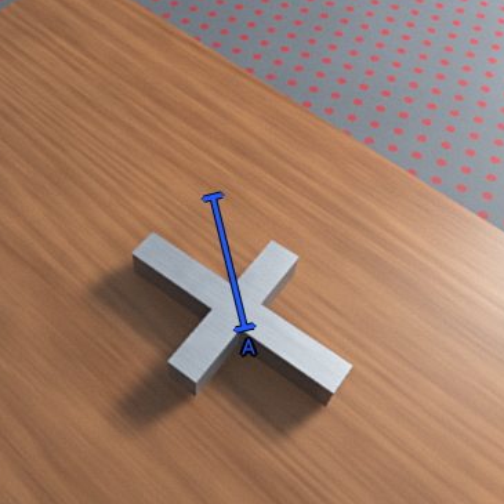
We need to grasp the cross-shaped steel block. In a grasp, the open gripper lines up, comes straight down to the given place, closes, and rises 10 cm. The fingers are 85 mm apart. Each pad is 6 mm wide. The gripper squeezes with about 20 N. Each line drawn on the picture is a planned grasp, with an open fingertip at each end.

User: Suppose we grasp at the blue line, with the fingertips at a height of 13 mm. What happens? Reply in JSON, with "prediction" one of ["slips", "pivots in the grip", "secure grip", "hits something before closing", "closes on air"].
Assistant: {"prediction": "hits something before closing"}
